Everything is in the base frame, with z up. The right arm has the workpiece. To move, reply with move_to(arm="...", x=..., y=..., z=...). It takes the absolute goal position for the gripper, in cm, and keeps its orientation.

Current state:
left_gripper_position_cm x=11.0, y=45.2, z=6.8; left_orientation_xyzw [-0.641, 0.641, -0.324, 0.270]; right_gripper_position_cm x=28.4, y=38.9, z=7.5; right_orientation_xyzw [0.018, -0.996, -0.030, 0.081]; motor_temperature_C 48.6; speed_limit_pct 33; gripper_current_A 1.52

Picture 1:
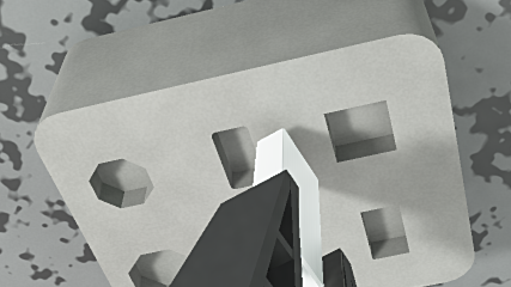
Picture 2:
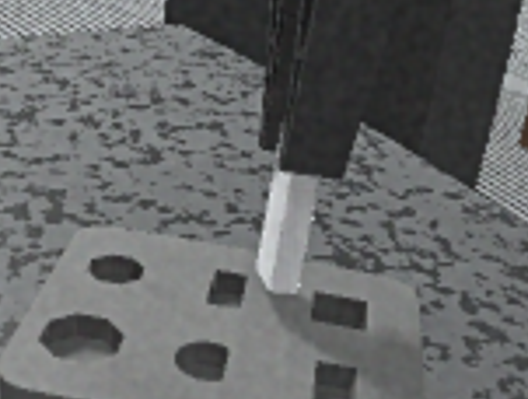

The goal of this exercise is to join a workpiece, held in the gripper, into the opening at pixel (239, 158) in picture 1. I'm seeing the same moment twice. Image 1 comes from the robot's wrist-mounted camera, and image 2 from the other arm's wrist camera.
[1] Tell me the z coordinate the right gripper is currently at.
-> 7.5
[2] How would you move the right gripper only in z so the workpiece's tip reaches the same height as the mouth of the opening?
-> move_to(arm="right", x=28.4, y=38.9, z=7.0)
